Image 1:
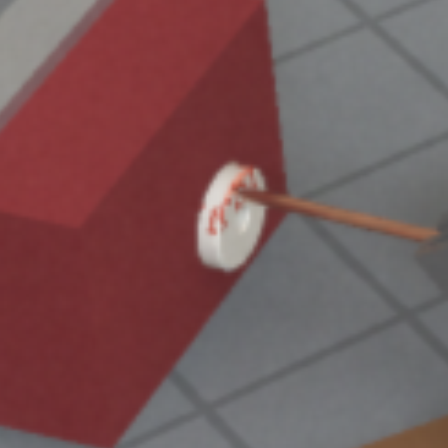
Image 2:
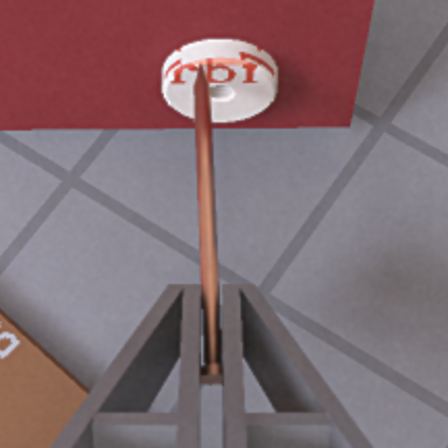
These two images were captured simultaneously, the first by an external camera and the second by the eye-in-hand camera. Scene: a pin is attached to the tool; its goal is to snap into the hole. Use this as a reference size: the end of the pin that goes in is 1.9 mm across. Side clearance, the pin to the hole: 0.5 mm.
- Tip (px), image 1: [232, 190]
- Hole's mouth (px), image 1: [243, 219]
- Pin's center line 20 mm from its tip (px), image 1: [386, 226]
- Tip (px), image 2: [200, 63]
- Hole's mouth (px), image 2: [219, 93]
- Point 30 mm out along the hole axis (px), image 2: [220, 343]
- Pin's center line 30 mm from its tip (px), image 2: [211, 329]
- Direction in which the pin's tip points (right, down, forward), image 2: [-0.04, -0.95, 0.32]
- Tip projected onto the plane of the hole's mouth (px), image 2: [200, 62]
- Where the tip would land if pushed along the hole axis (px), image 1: [231, 190]
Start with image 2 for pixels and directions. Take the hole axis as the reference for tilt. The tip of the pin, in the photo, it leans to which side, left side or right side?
left
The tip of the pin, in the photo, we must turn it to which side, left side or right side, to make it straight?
right
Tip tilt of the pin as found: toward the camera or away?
As found, the tip is tilted 4° toward the camera.
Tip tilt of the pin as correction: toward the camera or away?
As correction, the tip should be tilted 4° away from the camera.
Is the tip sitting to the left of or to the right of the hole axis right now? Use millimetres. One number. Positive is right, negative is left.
-2
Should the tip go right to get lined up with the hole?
Yes
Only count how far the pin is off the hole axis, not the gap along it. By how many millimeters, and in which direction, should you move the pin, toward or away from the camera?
6 mm away from the camera
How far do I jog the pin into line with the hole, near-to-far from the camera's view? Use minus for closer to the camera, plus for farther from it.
+6 mm
